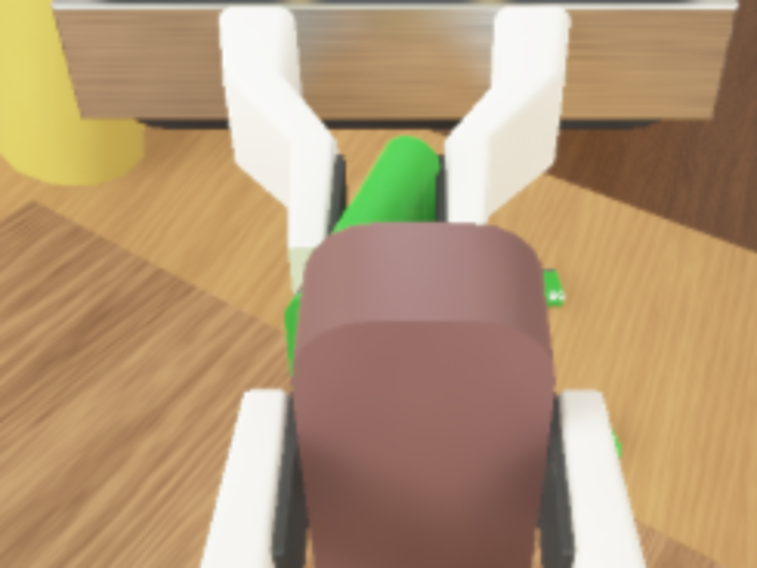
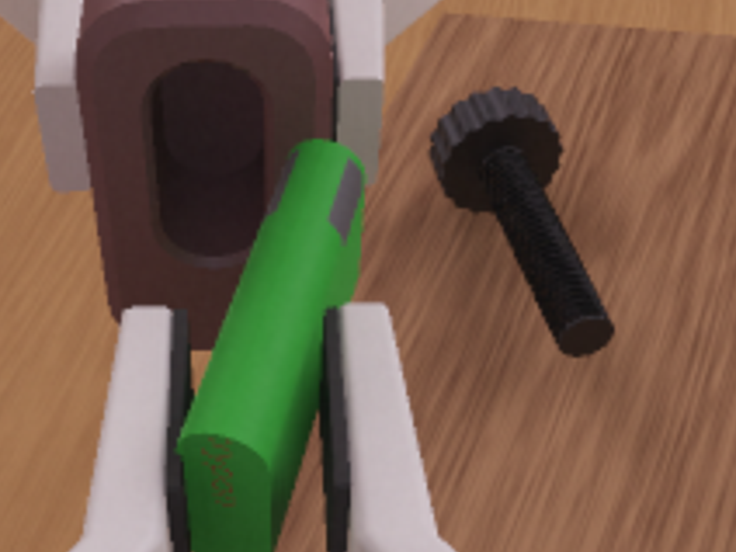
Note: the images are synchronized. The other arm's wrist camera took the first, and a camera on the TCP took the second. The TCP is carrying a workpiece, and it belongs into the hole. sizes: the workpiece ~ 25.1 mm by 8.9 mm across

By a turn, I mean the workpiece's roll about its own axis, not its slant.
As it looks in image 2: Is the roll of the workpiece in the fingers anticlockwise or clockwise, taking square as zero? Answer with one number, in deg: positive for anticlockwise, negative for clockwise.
0
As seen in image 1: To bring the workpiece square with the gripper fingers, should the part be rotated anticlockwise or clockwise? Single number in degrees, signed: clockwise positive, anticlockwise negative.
0
